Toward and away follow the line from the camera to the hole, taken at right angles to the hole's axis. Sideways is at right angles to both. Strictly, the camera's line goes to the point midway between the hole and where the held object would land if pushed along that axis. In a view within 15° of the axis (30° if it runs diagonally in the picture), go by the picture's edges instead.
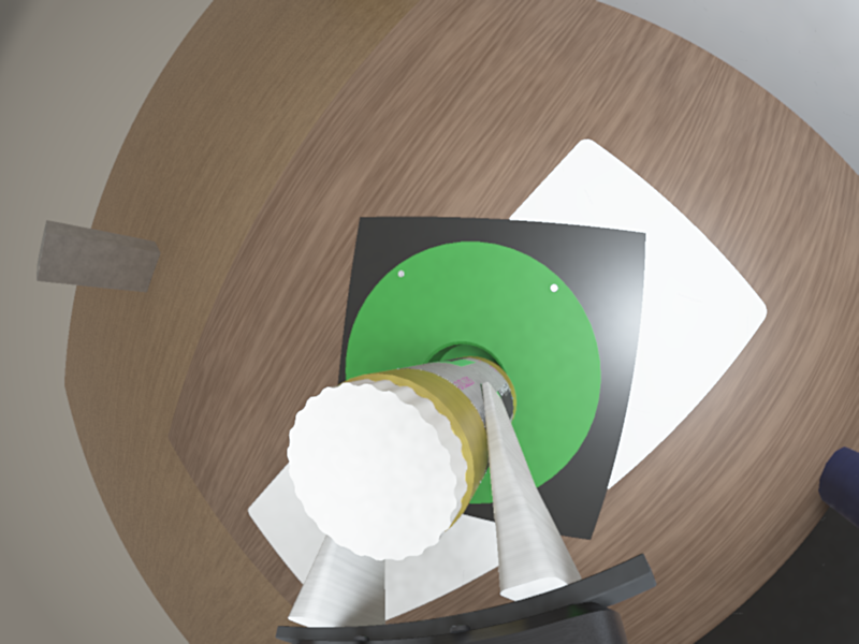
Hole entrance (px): (461, 389)
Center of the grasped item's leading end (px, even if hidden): (471, 401)
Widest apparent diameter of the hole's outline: 90 px
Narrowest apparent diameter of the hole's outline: 86 px
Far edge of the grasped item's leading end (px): (436, 422)
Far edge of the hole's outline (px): (426, 410)
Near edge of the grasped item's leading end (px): (507, 379)
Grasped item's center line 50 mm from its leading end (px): (450, 417)
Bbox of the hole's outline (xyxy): [419, 344, 506, 432]
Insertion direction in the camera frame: [0.36, 0.04, 0.93]
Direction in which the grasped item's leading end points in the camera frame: [0.34, 0.05, 0.94]
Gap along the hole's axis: 14.5 mm
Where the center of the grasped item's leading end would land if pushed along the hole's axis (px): (476, 398)
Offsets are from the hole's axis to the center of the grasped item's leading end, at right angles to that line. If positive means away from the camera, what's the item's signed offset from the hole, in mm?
-5.9 mm
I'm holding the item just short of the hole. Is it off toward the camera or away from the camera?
It's off toward the camera.
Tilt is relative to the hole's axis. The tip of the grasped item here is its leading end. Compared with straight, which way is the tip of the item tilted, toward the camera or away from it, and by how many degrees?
Away from the camera, 2°
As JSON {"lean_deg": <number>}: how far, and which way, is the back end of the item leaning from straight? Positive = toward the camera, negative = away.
{"lean_deg": 2}
